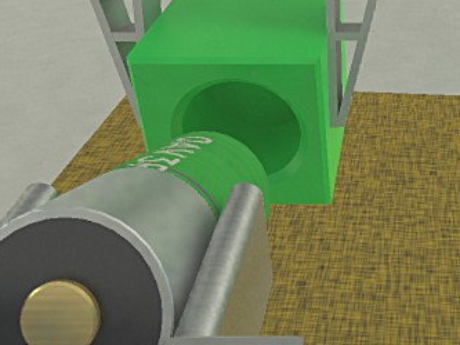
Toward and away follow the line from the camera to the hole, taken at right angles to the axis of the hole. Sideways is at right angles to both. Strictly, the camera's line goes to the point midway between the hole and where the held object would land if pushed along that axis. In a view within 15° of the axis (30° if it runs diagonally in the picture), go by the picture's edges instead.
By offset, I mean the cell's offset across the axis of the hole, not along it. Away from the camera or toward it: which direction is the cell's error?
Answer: Toward the camera.

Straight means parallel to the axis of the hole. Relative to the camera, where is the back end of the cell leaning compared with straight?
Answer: Toward the camera

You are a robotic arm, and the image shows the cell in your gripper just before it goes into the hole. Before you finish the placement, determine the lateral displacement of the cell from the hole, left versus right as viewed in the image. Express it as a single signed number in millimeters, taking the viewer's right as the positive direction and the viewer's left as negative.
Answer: -1.9 mm

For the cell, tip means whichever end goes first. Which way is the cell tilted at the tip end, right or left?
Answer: Right

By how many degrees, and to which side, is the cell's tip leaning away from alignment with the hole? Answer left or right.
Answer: 11 degrees, right
